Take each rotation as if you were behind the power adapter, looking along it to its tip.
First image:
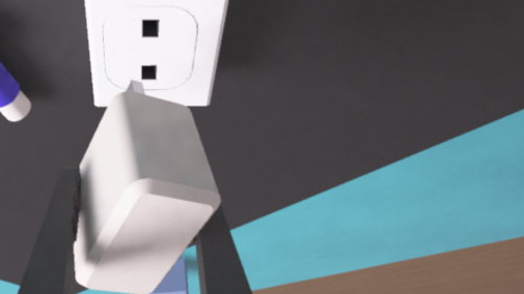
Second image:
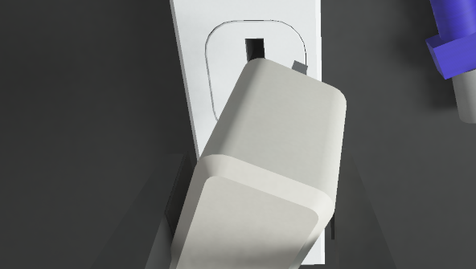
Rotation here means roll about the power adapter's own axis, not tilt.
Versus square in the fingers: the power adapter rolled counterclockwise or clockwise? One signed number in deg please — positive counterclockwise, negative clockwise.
-23.2
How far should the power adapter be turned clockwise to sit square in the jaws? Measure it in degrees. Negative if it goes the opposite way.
-23.2
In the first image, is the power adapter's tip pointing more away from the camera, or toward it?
Away
